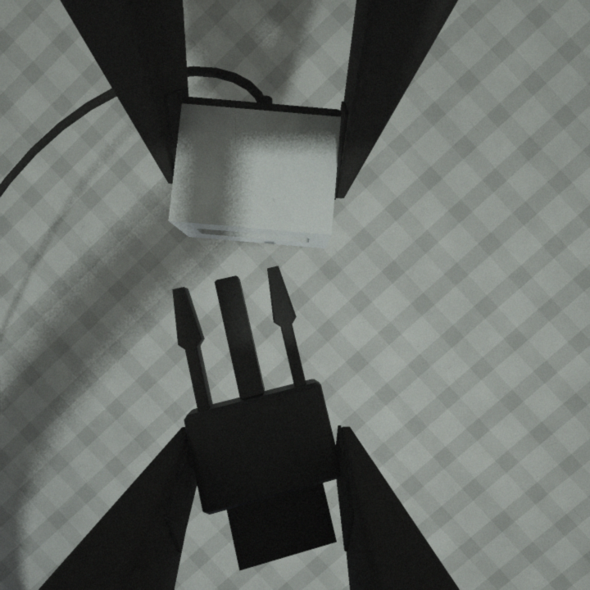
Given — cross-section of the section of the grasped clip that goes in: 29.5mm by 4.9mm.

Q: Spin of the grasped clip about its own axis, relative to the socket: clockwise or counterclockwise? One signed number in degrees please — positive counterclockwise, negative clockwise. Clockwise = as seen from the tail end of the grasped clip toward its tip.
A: -3
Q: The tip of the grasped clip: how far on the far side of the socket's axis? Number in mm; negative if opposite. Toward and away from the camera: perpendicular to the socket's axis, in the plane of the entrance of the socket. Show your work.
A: Tip at [227, 278], socket at [253, 235]
Gap along the axis ≈ 13.1 mm
Pushed straight in, it lands at [232, 228]
Its miss has a component of 5.0 px towards the camera
Scale that way ≈ 0.9 px/mm
Offset = 5.0 / 0.9 = 5.6 mm
Answer: -5.6
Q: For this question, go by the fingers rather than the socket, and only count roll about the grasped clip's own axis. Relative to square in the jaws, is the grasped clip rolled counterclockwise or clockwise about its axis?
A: clockwise
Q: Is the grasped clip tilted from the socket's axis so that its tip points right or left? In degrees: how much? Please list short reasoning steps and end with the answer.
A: Tip at [227, 278]
50 mm back along its center line: [271, 479]
If it were straight, that would be at [206, 483]
The difference has a component of 64.1 px right
At about 4.18 px/mm, that's 64.1 / 4.18 = 15.3 mm
Its tail end leans asin(15.3 / 50) = 18° that way, so its tip points left
Answer: left, 18°
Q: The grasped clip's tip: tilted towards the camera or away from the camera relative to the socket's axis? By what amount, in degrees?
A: away, 4°
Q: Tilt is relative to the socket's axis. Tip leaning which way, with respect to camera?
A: Away from the camera.
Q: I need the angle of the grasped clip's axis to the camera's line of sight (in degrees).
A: 80°
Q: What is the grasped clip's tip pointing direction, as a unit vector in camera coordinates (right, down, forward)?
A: [-0.23, -0.97, 0.08]
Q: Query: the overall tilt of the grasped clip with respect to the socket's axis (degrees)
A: 18°
